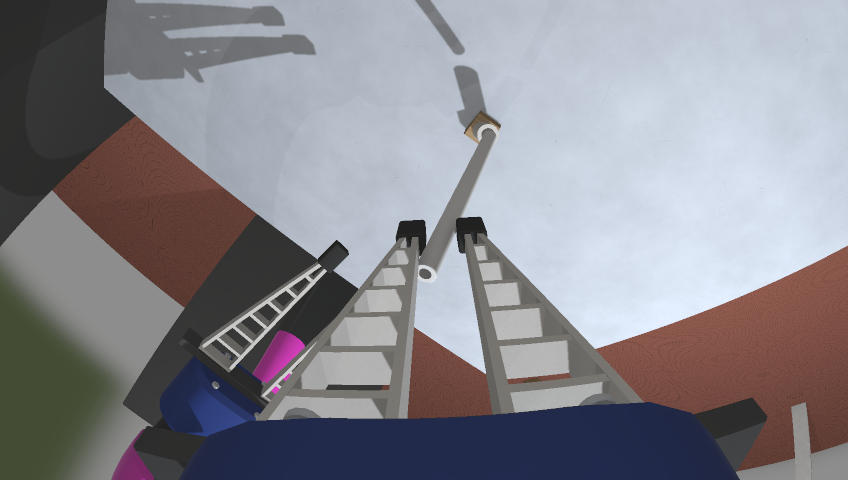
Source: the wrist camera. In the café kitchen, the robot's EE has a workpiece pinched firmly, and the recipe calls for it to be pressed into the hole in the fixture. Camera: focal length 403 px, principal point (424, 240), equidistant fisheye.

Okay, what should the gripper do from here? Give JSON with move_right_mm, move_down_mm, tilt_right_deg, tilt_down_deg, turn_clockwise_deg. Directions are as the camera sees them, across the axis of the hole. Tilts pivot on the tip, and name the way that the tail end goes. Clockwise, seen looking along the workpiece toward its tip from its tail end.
{"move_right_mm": 0.8, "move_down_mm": 0.2, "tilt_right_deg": 16, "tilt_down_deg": -16, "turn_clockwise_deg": 0}
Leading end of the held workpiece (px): (489, 136)
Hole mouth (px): (488, 134)
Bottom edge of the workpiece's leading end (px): (490, 142)
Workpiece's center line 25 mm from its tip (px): (482, 151)
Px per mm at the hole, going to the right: 1.5
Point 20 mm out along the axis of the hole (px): (492, 137)
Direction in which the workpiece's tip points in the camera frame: [0.30, -0.56, 0.77]
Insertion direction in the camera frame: [0.02, -0.34, 0.94]

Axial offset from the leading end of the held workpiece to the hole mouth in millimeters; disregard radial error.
Unclear when looking along the axis: probably 4 to 32 mm. A look from the side would settle it.
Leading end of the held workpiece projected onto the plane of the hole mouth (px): (487, 134)
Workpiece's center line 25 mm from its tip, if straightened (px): (496, 140)
